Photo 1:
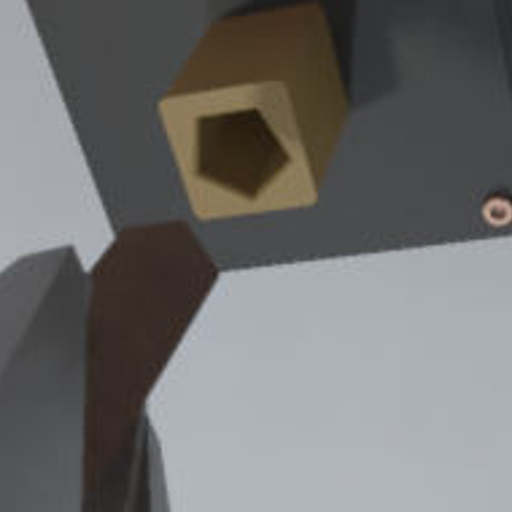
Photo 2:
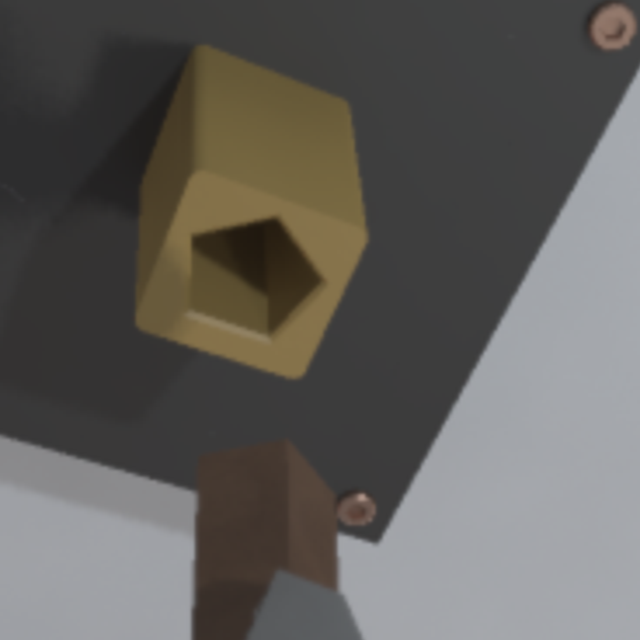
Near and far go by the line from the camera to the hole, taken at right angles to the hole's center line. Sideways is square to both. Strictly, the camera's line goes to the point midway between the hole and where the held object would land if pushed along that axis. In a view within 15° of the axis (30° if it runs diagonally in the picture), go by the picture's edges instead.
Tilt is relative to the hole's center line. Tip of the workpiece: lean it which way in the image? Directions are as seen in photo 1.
Left

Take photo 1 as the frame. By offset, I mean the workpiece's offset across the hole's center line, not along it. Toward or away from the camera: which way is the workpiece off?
Toward the camera

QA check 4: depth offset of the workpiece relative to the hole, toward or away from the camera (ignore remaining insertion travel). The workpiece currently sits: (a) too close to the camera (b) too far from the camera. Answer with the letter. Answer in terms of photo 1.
a

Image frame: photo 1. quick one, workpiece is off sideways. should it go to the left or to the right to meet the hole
to the right

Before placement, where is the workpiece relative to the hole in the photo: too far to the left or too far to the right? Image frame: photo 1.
It's too far to the left.

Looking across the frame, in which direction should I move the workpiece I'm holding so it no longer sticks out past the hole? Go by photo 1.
To the right.

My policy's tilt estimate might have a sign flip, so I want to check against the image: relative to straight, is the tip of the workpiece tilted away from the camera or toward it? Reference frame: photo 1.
The tip is tilted away from the camera.

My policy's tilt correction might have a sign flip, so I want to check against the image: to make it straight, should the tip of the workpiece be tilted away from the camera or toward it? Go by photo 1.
The tip should be tilted toward the camera.

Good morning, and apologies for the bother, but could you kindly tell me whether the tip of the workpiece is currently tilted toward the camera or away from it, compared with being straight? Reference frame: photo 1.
Away
